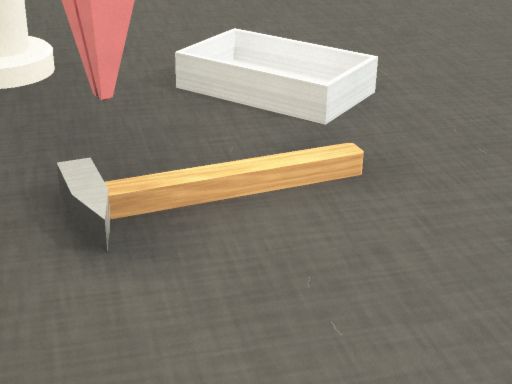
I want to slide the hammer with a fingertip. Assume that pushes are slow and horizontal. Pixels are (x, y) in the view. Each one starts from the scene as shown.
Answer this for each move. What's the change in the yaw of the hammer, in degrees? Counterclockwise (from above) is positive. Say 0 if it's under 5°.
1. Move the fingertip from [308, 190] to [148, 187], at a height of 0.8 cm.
31
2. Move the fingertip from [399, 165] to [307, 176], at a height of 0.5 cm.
0
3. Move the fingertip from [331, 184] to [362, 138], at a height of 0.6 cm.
9
